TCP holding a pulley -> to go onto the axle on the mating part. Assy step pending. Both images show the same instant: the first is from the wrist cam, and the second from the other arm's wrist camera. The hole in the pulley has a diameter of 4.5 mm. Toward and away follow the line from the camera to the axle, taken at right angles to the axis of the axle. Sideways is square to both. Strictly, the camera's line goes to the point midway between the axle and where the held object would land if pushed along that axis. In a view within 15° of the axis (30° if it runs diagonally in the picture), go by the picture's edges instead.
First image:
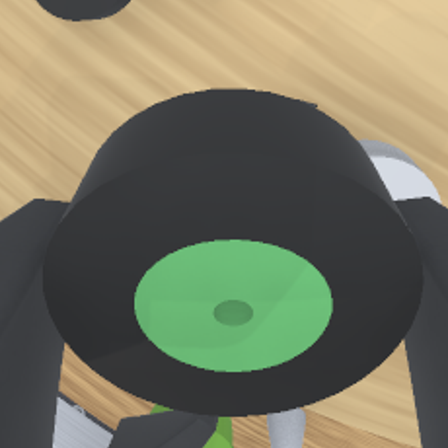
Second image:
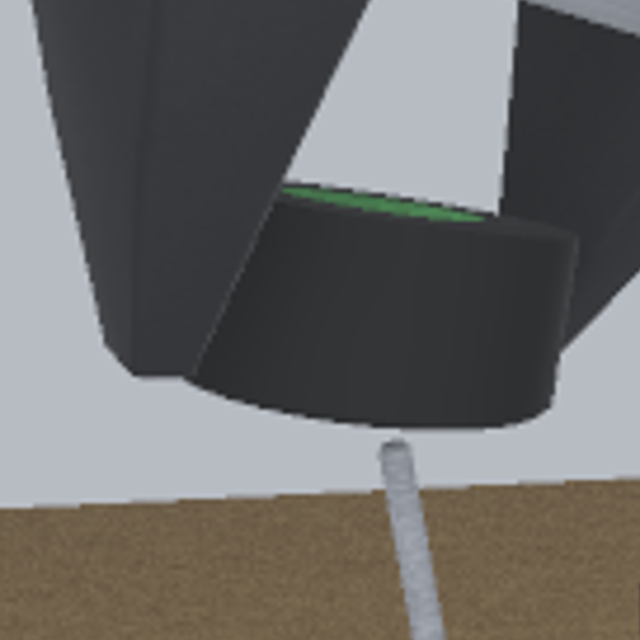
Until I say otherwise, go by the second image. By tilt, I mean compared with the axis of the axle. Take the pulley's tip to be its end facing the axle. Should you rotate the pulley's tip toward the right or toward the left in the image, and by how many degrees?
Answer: Toward the right, 17.4°

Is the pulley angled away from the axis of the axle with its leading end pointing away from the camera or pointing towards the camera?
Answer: Away

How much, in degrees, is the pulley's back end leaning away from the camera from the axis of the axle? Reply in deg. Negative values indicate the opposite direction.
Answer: -3.5

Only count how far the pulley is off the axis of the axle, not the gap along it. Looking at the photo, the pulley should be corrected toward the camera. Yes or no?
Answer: Yes

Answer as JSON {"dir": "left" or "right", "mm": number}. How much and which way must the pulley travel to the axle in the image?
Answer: {"dir": "right", "mm": 2}

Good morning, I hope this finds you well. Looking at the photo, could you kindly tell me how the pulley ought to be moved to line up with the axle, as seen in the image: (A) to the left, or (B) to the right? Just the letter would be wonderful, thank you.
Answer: B
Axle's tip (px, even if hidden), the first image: x=229, y=243
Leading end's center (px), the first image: x=232, y=223
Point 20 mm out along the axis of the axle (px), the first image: x=194, y=300
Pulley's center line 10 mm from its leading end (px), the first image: x=232, y=264
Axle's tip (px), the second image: x=393, y=443
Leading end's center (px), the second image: x=361, y=377
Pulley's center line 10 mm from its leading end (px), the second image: x=373, y=291
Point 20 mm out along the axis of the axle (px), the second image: x=360, y=263
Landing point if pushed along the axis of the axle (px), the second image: x=372, y=434
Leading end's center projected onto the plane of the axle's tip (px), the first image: x=241, y=208

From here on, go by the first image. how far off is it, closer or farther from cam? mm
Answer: closer, 7 mm

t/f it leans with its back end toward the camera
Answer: false

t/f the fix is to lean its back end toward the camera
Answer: true
